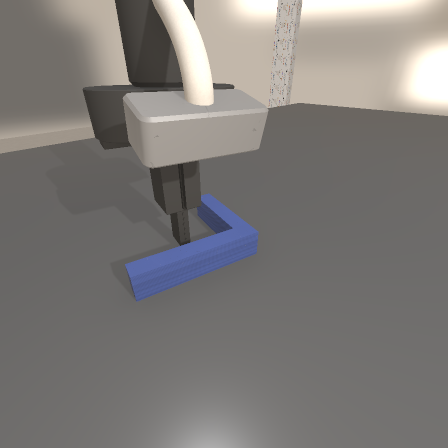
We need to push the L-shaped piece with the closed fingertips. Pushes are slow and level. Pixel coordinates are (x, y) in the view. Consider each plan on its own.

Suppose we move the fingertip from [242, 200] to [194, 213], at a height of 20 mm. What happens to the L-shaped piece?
It slides, and turns counterclockwise by about 20° (seen from above).

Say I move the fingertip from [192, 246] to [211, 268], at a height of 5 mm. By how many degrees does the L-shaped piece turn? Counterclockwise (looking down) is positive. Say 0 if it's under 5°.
10

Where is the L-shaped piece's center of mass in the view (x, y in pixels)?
[208, 239]

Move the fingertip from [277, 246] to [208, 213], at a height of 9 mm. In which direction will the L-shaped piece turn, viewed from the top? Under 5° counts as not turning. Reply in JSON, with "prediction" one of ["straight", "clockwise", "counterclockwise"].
{"prediction": "counterclockwise"}

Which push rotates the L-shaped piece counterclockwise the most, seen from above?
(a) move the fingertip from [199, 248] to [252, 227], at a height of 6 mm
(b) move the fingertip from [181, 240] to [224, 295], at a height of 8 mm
(b)

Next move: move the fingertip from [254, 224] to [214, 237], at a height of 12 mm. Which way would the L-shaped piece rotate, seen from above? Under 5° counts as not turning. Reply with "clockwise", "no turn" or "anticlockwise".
no turn

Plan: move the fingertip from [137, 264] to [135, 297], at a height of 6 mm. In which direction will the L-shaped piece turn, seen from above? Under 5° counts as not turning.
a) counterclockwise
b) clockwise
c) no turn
a

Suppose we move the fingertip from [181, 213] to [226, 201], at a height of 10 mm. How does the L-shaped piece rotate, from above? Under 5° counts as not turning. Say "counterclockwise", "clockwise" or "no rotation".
clockwise

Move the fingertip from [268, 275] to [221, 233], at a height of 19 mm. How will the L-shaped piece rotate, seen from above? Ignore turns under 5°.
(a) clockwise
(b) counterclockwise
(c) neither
b

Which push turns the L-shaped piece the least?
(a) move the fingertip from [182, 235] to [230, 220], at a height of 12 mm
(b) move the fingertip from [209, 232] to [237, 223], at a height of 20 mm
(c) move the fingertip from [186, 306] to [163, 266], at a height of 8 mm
(b)
